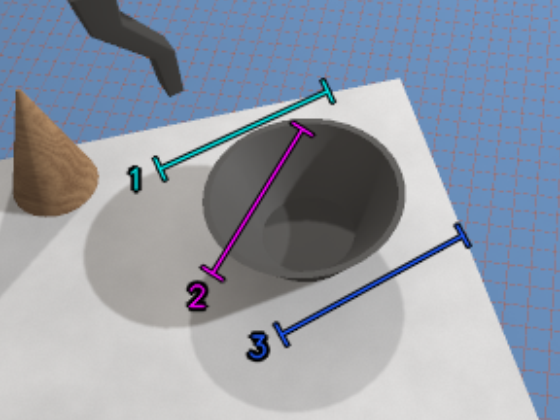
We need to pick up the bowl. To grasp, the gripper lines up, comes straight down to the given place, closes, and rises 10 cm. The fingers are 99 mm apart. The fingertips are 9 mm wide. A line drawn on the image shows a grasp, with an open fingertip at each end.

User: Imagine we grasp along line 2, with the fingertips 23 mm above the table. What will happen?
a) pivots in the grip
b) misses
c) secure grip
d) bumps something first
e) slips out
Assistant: c
